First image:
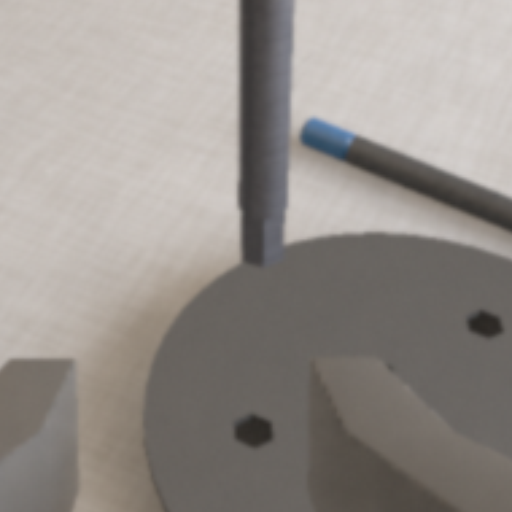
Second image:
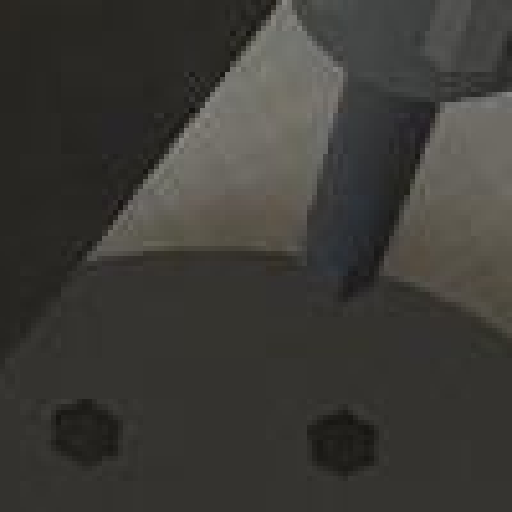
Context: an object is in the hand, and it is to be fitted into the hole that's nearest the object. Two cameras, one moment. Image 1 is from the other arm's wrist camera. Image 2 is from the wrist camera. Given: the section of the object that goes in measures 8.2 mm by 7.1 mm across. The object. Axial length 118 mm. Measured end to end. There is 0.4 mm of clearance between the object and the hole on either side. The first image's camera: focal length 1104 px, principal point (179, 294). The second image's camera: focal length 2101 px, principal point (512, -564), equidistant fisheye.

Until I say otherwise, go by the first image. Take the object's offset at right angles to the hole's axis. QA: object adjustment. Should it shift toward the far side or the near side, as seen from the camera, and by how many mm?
Far side, 1.2 mm

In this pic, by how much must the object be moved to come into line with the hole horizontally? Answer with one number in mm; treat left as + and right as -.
-3.2 mm

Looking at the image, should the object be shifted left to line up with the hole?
No

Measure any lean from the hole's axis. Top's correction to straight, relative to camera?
7° toward the camera.

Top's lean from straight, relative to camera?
7° away from the camera.

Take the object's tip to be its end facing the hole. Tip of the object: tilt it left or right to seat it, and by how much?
Left by 6°

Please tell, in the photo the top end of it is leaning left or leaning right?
left
